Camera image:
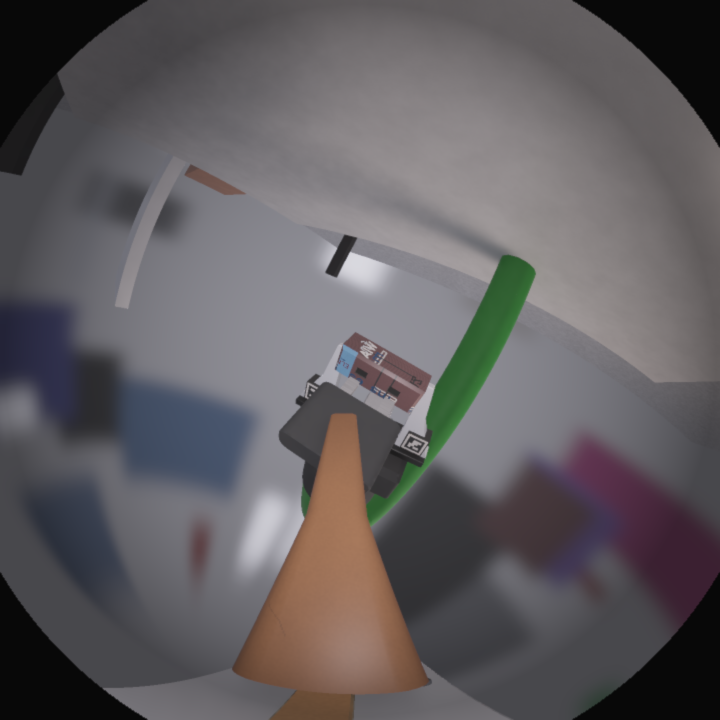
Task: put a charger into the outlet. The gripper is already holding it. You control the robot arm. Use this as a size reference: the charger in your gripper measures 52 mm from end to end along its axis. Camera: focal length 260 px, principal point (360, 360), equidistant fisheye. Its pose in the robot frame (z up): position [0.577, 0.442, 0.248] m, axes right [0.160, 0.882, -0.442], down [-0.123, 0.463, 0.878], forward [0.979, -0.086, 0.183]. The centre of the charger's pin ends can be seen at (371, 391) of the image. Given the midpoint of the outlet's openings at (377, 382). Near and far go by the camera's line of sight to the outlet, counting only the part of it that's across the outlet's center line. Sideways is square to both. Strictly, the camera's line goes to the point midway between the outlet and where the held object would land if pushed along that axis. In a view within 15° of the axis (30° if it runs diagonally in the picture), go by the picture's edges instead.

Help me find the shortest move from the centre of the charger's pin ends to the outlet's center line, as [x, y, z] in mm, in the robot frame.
[1.9, -0.4, 3.1]
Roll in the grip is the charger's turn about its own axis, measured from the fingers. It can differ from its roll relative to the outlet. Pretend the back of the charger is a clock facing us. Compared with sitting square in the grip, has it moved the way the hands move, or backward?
It has moved the way the hands move, 18.2°.
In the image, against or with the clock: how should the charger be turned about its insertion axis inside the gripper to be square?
against the clock
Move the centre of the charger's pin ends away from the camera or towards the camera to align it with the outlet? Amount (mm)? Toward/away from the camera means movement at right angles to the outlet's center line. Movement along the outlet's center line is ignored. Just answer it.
Away, 3.6 mm
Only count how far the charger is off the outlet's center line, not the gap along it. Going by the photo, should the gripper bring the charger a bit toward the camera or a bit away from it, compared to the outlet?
A bit away from the camera, 3.6 mm.
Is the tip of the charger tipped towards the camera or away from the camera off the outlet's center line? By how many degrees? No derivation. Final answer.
Towards, 0.6°
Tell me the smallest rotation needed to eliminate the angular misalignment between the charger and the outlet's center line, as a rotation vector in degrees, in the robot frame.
[0, -1, 0]
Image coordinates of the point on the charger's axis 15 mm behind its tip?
(359, 409)
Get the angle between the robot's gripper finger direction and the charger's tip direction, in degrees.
26.2°
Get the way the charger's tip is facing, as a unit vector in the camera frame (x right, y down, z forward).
[0.44, -0.53, 0.73]
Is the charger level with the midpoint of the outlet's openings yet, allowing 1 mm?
No
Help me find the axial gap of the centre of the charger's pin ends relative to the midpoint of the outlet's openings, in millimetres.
11.8 mm
